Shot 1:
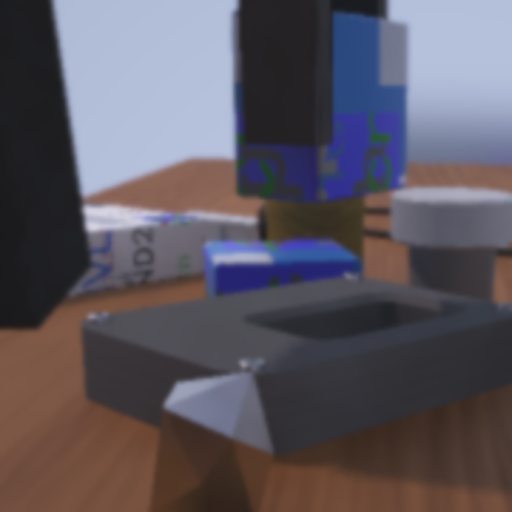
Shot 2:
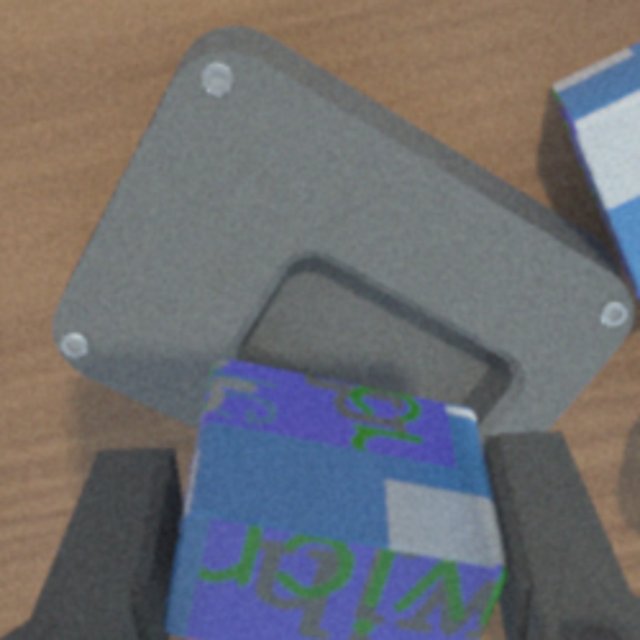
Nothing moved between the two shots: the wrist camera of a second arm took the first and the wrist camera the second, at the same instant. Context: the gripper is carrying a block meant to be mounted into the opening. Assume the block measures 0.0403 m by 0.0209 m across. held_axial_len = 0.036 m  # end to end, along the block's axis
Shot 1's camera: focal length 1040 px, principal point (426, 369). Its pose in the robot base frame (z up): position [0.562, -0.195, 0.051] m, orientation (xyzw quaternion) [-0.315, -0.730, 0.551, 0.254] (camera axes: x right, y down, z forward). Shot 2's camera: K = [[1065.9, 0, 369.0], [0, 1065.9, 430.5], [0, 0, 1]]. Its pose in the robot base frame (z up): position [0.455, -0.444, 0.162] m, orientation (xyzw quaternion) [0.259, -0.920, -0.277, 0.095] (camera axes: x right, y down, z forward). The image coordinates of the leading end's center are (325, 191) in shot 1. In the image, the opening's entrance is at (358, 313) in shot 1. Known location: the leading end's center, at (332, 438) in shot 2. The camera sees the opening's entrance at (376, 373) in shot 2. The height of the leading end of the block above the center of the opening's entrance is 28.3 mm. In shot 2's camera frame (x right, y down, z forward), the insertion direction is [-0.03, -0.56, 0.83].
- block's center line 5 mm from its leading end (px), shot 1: (325, 168)
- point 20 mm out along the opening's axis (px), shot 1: (358, 226)
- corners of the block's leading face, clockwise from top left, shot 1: (235, 196), (330, 182), (406, 187), (319, 203)
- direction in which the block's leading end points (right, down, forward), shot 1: [-0.02, 0.96, 0.26]
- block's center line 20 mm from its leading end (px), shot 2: (333, 521)
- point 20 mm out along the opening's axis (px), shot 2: (381, 436)
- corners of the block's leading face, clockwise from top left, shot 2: (216, 358), (474, 410), (437, 511), (194, 466)
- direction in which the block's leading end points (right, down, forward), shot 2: [-0.03, -0.56, 0.83]
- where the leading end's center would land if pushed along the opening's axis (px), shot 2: (332, 347)
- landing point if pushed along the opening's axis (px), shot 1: (325, 318)
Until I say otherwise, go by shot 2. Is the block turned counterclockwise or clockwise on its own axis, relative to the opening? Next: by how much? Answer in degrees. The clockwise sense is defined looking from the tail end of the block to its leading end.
18 degrees counterclockwise
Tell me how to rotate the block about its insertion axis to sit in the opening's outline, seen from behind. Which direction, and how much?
Clockwise, 18 degrees
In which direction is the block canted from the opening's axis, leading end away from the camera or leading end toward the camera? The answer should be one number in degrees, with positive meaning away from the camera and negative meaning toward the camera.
0
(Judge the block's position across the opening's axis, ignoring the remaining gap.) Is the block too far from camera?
No
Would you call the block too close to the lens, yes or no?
Yes
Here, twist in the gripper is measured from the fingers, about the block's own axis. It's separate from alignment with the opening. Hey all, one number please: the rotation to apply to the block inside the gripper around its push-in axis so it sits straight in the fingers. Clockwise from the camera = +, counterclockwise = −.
-16°
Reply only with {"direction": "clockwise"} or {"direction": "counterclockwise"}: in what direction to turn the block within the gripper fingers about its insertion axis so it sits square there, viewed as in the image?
{"direction": "counterclockwise"}
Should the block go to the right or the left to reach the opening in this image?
The right
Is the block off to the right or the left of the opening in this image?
The left
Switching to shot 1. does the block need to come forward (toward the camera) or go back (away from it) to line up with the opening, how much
back, 6 mm
